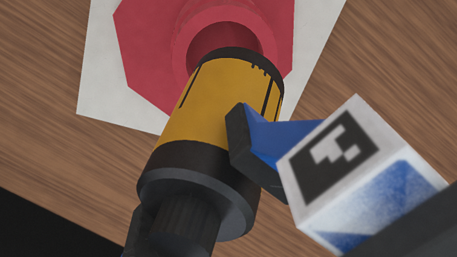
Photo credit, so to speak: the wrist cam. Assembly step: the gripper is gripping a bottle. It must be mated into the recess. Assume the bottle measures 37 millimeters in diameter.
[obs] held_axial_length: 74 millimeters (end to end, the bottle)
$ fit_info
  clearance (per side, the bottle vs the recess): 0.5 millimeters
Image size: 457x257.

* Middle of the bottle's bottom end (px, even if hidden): (238, 84)
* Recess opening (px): (224, 62)
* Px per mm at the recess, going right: 2.1
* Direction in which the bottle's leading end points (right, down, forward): [0.29, -0.74, 0.60]
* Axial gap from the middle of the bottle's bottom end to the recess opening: 34.3 mm
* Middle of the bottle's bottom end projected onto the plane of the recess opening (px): (231, 60)

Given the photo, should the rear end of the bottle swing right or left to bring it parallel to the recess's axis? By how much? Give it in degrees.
Right, 22.1 degrees

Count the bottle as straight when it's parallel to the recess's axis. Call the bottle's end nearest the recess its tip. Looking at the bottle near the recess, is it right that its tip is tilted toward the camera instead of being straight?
Yes

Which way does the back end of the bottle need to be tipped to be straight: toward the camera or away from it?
The back end needs to be tipped toward the camera.
